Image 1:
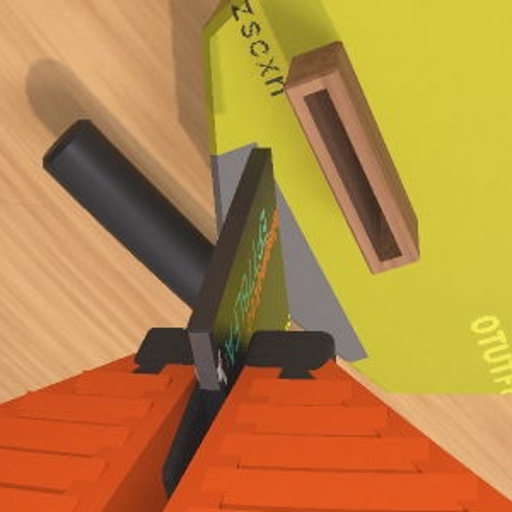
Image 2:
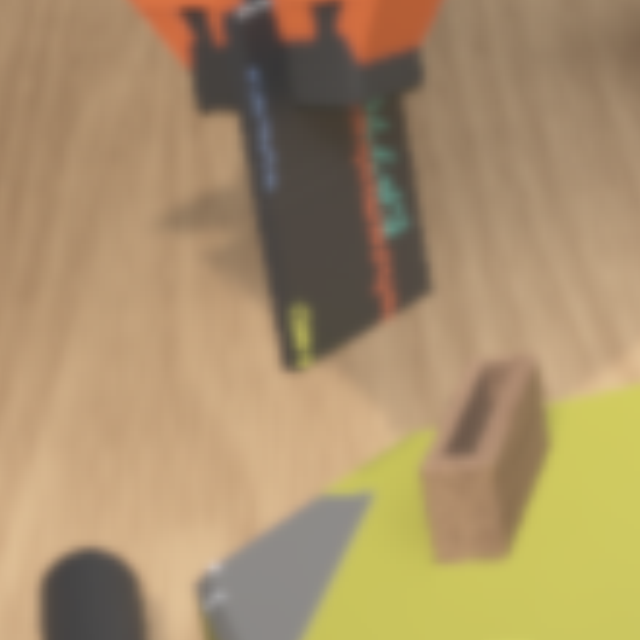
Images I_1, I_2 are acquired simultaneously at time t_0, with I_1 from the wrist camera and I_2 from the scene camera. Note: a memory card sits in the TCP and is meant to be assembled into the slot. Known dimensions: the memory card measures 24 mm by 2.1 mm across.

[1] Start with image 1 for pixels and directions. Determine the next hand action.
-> Swing the memory card's tail end 2° further from the camera, pivoting on its leading end. Twist it 19° anticlockwise, as seen from its tail end. Shift the memory card 9 mm to the right and 5 mm nearer to the camera. Then slide it straight in.
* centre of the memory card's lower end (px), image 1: [272, 240]
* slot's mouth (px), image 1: [355, 180]
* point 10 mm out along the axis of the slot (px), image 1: [351, 225]
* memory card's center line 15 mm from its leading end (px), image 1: [252, 320]
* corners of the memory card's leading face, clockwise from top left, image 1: [252, 146], [271, 146], [290, 323], [274, 323]
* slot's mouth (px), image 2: [479, 407]
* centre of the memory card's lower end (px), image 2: [360, 332]
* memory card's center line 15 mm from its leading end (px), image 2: [333, 171]
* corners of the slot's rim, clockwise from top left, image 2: [484, 362], [516, 360], [474, 455], [440, 458]
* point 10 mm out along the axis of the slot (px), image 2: [462, 304]
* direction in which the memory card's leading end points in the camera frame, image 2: [0.11, 0.90, 0.43]
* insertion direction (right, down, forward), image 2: [0.12, 0.88, 0.47]
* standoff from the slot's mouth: 8 mm
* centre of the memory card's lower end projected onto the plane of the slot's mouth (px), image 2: [374, 415]
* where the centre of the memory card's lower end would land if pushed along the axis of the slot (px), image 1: [279, 203]
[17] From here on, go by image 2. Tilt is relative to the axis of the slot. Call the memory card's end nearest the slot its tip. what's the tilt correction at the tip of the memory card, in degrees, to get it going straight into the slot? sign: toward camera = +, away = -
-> -2°
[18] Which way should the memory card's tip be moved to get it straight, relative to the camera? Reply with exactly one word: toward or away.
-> away
